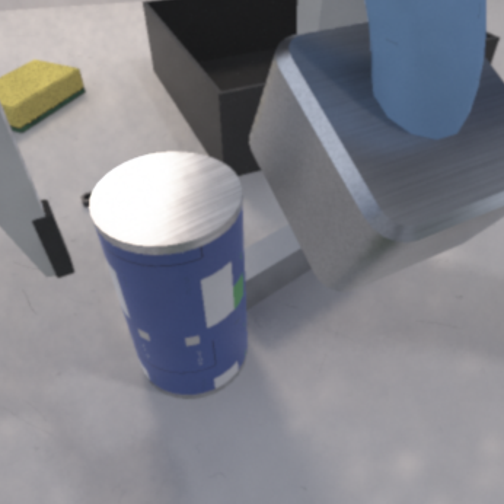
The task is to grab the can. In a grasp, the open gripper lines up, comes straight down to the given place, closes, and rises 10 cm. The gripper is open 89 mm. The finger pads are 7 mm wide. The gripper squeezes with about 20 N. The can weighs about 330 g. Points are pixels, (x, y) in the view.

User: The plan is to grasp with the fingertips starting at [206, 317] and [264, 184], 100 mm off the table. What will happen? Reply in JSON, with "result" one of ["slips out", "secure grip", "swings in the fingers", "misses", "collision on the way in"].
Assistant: {"result": "slips out"}
